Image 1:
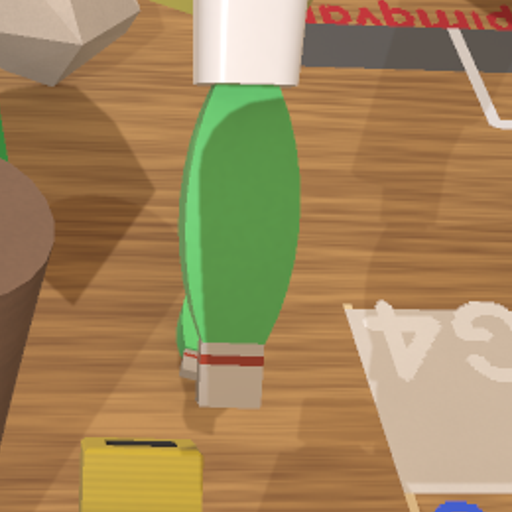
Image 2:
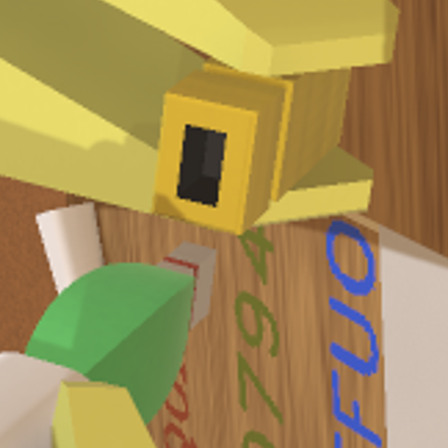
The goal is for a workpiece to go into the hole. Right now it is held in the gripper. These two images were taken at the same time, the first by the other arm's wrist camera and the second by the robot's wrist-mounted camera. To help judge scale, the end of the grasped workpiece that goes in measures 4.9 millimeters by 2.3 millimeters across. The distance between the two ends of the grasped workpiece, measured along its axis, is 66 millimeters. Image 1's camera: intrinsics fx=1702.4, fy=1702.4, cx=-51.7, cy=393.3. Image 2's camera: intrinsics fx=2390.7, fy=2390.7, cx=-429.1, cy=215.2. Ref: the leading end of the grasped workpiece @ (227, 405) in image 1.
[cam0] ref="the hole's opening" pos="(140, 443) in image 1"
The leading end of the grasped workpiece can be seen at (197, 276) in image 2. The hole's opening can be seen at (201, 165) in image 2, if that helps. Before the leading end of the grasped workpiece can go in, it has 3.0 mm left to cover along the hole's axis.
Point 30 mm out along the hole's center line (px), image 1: (153, 56)
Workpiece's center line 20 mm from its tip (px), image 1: (241, 151)
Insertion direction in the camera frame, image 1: [-0.02, 0.99, 0.12]
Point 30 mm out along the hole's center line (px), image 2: (21, 319)
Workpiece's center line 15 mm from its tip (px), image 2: (107, 356)
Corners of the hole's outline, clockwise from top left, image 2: (185, 123), (226, 133), (217, 207), (175, 197)
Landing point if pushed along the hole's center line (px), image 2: (212, 261)
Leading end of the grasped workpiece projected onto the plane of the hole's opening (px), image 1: (226, 442)

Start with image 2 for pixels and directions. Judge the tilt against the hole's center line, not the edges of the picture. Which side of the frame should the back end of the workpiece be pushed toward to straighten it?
Right

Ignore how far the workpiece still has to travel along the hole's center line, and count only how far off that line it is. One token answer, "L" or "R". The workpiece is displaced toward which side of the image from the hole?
R

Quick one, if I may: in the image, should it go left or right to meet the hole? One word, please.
left

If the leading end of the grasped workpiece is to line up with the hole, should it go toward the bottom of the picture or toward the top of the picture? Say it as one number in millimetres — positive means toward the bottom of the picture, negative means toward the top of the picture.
-6.9

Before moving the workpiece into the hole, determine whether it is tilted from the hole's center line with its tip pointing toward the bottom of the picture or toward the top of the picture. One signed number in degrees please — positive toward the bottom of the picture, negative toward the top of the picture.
-1
